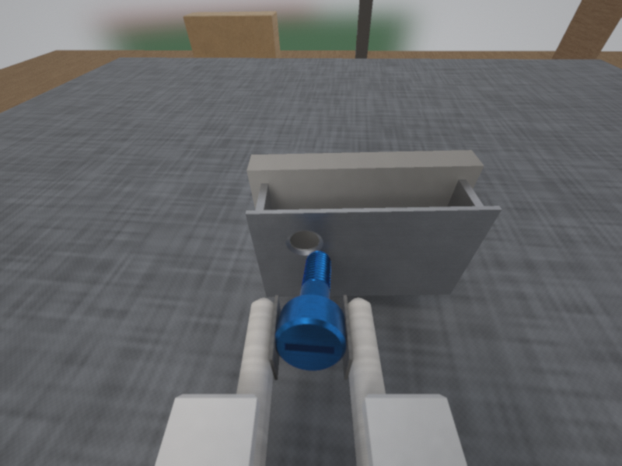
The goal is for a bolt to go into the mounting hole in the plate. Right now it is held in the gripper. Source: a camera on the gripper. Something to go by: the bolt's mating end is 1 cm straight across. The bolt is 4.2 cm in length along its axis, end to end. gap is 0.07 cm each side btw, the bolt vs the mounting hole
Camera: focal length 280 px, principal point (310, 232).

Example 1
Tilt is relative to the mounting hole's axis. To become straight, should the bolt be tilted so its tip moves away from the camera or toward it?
It should be tilted so its tip moves toward the camera.
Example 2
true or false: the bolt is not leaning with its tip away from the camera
false
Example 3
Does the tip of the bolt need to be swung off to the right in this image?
No.
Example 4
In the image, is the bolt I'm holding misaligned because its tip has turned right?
Yes
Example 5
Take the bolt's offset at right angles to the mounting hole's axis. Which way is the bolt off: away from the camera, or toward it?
away
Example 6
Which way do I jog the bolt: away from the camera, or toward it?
toward
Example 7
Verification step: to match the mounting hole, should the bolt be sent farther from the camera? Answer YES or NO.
NO
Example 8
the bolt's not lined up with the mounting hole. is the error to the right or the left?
to the right
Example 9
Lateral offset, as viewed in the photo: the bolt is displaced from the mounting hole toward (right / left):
Right
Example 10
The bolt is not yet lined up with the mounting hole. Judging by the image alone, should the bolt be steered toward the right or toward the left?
Toward the left
